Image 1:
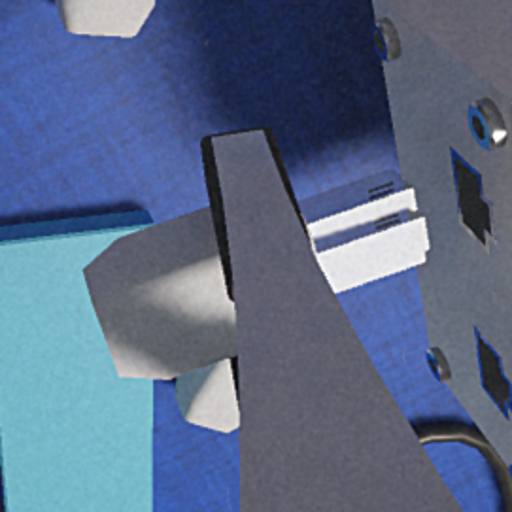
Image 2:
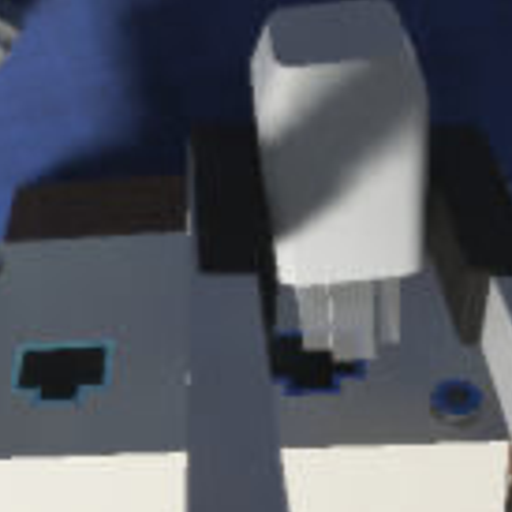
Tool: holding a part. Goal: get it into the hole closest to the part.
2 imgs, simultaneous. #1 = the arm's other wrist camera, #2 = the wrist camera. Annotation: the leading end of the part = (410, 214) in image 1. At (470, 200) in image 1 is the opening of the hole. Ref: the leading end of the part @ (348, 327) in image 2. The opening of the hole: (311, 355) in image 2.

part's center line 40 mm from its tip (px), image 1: (129, 312)
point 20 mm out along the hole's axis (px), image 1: (336, 250)
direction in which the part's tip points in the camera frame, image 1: [0.94, -0.33, -0.03]
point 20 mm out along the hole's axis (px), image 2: (300, 248)
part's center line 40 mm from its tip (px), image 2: (335, 64)
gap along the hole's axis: 10.4 mm
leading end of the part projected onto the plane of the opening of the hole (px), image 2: (352, 381)
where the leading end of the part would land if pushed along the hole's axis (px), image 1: (483, 186)

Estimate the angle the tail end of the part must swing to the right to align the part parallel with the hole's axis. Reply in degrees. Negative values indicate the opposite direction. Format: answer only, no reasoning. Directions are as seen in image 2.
-0.8

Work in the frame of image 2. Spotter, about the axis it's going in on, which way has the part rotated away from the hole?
Counterclockwise

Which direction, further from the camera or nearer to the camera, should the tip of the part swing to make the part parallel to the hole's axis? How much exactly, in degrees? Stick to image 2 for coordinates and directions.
further, 0.8 degrees

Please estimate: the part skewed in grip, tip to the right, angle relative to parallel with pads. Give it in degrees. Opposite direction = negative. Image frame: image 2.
+7.7

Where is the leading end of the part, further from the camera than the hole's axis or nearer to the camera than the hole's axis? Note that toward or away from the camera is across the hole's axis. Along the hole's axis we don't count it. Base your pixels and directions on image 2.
nearer

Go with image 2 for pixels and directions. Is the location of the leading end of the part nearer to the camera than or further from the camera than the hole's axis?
nearer

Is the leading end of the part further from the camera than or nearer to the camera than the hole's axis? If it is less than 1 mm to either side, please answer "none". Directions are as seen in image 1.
nearer

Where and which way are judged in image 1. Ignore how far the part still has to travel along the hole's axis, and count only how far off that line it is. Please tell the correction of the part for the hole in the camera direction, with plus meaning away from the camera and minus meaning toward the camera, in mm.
+6.9 mm
